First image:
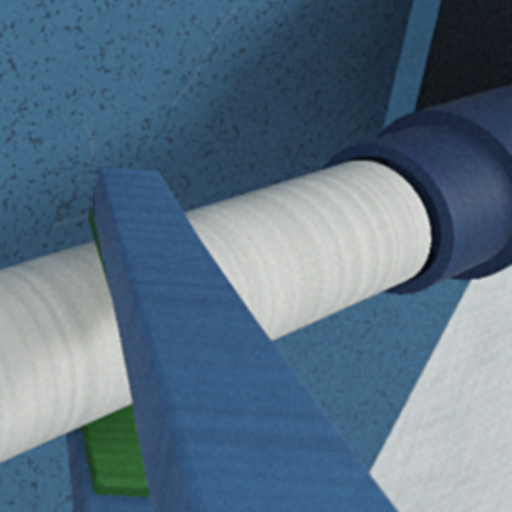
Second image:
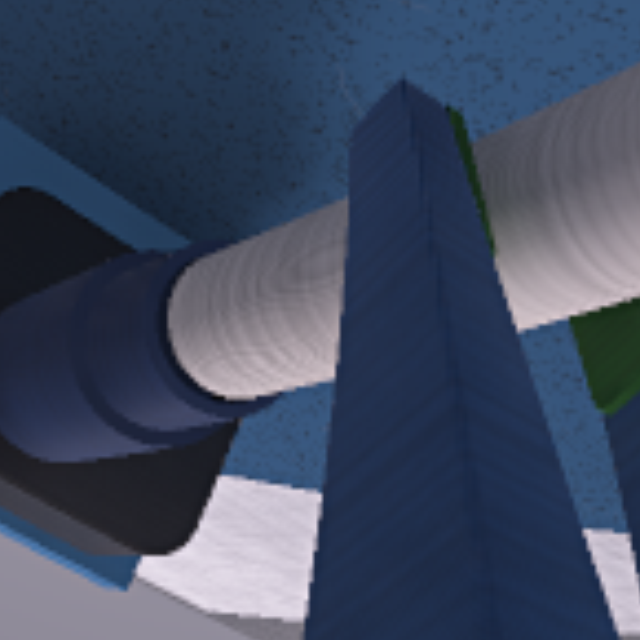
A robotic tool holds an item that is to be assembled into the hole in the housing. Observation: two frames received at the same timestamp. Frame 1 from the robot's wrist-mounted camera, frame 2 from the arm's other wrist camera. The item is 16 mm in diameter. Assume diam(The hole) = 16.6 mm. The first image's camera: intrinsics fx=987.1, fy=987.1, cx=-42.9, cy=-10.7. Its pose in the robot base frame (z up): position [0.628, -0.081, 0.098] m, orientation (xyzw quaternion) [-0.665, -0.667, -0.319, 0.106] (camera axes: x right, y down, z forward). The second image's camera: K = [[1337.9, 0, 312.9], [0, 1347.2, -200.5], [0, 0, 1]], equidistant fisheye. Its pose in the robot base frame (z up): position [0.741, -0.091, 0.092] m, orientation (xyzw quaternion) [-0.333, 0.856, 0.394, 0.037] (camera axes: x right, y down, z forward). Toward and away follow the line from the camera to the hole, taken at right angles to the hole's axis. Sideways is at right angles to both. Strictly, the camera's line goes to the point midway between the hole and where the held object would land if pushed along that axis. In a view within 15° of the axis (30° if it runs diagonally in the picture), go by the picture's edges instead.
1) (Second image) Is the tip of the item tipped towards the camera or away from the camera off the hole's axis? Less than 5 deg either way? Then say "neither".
neither
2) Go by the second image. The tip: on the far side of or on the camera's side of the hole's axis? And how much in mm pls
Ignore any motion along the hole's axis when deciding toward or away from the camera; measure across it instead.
0.0 mm
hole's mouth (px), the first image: (380, 218)
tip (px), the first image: (371, 221)
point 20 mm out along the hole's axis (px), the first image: (284, 255)
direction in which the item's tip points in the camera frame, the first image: [0.82, -0.08, 0.57]
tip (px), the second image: (235, 325)
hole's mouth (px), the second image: (225, 328)
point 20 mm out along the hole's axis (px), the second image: (328, 294)
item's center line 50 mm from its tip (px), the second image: (555, 215)
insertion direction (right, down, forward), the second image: [-0.54, 0.47, 0.70]
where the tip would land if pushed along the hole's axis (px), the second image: (225, 328)
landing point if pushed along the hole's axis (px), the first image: (380, 218)
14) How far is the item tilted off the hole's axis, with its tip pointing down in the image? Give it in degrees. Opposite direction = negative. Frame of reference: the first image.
0
